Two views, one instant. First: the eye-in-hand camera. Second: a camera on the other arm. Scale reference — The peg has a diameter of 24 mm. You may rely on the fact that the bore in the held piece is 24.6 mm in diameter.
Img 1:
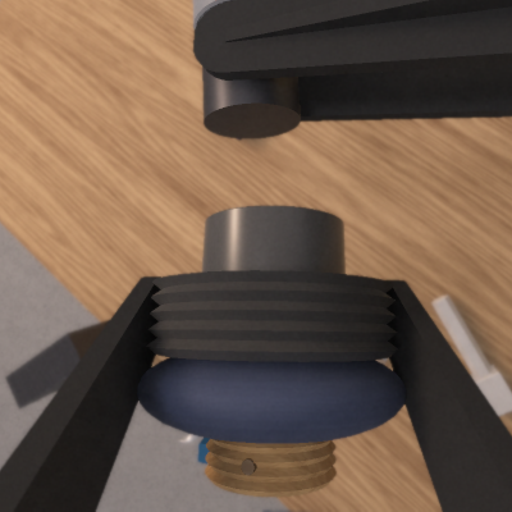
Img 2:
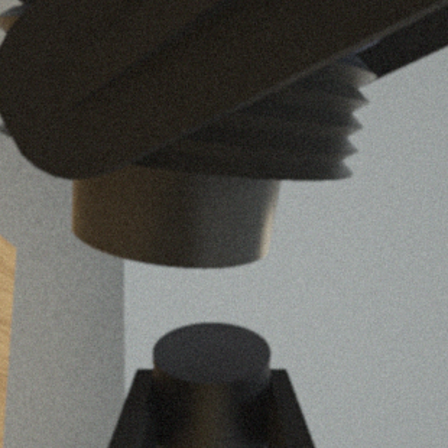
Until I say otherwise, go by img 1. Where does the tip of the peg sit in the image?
(252, 123)
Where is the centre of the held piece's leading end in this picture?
(274, 224)
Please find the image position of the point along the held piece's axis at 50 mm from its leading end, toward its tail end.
(271, 450)
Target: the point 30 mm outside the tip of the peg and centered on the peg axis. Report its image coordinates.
(257, 244)
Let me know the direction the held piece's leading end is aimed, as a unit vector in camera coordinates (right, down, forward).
[0.01, -0.95, 0.30]
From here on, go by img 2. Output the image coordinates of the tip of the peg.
(211, 349)
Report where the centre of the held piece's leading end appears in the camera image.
(172, 235)
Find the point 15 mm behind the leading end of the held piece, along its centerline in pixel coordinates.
(181, 147)
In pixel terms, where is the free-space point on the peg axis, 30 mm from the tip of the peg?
(211, 203)
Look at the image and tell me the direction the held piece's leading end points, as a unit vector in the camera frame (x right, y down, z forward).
[-0.13, 0.92, 0.38]
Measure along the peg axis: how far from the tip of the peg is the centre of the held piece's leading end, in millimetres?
24.8 mm
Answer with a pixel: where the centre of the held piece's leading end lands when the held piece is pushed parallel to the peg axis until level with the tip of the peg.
(176, 355)
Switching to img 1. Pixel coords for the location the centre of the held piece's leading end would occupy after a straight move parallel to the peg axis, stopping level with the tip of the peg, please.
(269, 130)
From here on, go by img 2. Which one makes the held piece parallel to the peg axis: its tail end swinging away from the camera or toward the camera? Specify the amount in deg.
toward, 1°
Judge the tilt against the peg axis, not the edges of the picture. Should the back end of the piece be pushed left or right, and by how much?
Left, 8°
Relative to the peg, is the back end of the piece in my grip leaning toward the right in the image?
Yes
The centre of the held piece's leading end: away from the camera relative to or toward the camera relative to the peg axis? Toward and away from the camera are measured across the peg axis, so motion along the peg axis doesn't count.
toward
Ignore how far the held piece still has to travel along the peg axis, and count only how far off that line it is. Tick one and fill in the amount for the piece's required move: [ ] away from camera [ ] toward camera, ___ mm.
Away from camera, 2.0 mm
